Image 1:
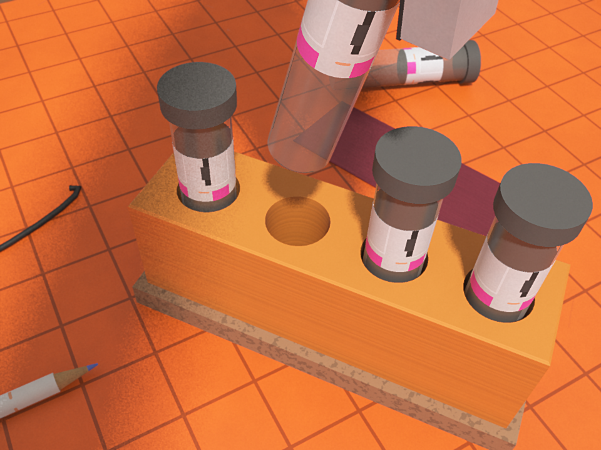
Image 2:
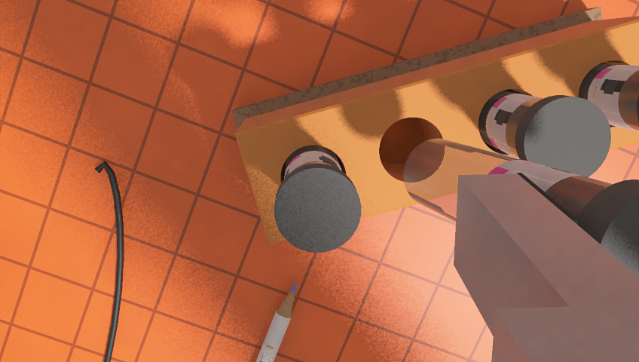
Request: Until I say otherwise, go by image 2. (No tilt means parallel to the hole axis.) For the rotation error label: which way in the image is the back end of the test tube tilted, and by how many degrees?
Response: Right, 14°
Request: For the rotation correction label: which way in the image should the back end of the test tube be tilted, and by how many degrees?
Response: Left, 14°
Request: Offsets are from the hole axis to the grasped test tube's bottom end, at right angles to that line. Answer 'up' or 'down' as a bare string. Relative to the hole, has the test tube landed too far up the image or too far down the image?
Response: down
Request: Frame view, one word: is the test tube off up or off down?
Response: down
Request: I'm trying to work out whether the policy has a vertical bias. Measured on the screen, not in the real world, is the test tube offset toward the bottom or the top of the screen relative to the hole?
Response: Bottom
